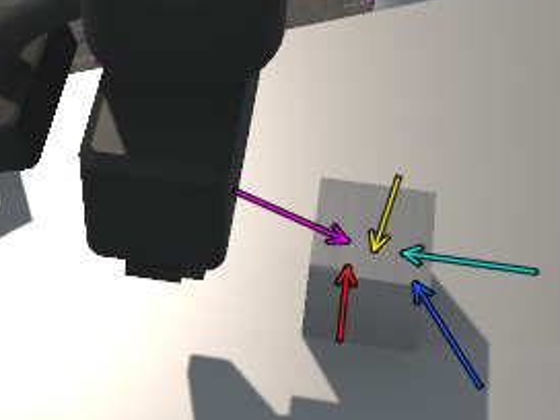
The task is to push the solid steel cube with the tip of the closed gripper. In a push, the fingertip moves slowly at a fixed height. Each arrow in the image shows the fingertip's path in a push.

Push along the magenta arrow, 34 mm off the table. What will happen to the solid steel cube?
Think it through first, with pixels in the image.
The push goes from (235, 191) to (346, 240).
In the image, it goes mostly right.
The center of mass is at (368, 264). Projected to the push's height, it's at (370, 249).
The push's line passes through the center of mass.
Pushing right, through the center of mass, slides it with almost no turn.
Answer: It slides along with almost no turn.
